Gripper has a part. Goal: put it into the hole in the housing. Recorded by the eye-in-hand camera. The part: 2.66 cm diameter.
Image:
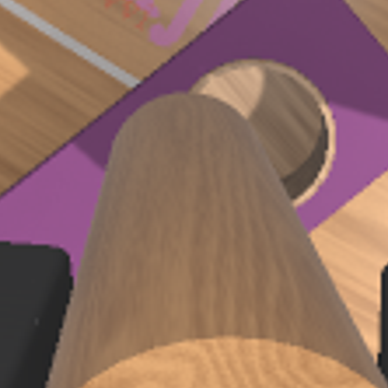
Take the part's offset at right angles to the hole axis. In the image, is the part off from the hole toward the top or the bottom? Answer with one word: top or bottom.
bottom
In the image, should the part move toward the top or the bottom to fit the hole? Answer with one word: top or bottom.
top
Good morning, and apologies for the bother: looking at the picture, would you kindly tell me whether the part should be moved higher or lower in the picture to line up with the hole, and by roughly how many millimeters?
Higher, by 2.5 mm
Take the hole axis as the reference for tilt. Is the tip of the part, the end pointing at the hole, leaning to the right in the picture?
No
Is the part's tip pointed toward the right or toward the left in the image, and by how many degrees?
Toward the left, 5°
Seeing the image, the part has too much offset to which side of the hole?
The left
